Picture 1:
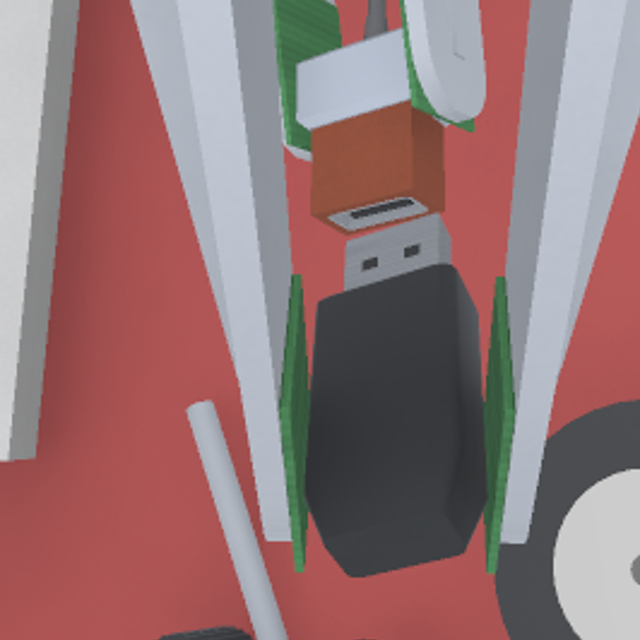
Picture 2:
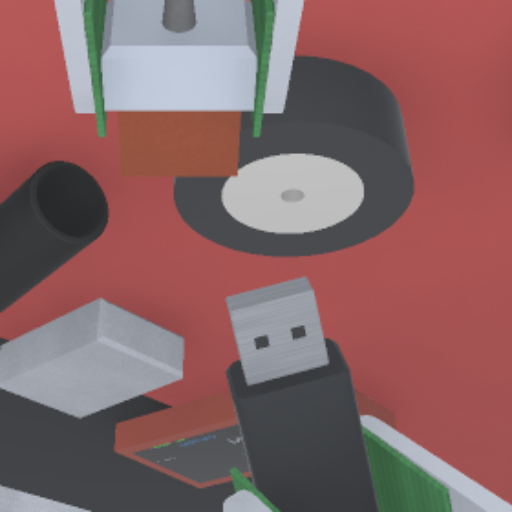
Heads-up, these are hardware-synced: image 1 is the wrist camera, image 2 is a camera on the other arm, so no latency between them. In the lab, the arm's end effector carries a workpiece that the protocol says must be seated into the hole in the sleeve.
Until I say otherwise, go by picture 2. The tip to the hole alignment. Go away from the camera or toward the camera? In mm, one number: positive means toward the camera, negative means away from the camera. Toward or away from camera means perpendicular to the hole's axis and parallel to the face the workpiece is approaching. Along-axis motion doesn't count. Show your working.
Picture 2: tip at (268, 293), hole at (179, 153)
Picture 1: tip at (398, 239), hole at (377, 213)
Let g be the gap along the axis, d the offset away from picture 2's camera, and s the offset to the right in picture 2
s ≈ 13.7 mm
In picture 2 it looks 19.4 mm out along the axis: 0.7 g - 0.71 d + 0.05 s = 19.4
In picture 1 it looks 3.0 mm out along the axis: 0.92 g + 0.32 d - 0.23 s = 3.0
Solving: g = 11.8 mm, d = -14.7 mm
So: -14.7
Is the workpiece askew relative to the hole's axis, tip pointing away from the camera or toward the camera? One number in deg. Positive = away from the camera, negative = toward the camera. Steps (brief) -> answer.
Tip at (268, 293)
30 mm back along its center line: (309, 471)
If it were straight, that would be at (257, 406)
The difference has a component of 72.7 px toward the camera
At about 6.21 px/mm, that's 72.7 / 6.21 = 11.7 mm
Its back end leans asin(11.7 / 30) = 23° that way, so its tip points away from the camera
So: 23
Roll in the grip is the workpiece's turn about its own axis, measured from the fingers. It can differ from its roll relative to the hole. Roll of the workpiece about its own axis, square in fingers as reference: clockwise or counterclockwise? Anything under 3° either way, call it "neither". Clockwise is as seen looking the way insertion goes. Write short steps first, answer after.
Across its tip, its midline runs from (227, 304) to (310, 282)
Square in the fingers, that would run from (233, 311) to (303, 275)
So it's rolled about 23° counterclockwise
So: counterclockwise
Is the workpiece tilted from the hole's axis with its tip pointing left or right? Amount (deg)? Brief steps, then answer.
Tip at (268, 293)
30 mm back along its center line: (309, 471)
If it were straight, that would be at (257, 406)
The difference has a component of 49.7 px right
At about 6.52 px/mm, that's 49.7 / 6.52 = 7.6 mm
Its back end leans asin(7.6 / 30) = 15° that way, so its tip points left
So: left, 15°
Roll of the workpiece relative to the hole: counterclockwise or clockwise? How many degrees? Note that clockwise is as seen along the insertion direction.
clockwise, 9°
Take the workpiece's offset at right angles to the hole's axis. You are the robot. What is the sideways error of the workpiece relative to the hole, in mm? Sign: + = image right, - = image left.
+13.7 mm
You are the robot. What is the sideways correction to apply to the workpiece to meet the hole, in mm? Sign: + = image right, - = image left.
-13.7 mm
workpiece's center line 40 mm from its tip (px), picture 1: (395, 505)
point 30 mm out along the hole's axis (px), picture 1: (379, 424)
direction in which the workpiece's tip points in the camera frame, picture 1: [0.00, -0.76, 0.66]
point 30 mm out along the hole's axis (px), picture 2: (179, 281)
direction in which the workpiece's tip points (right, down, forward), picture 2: [-0.22, -0.94, -0.24]
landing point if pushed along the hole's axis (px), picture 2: (274, 239)
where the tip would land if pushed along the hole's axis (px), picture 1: (397, 148)
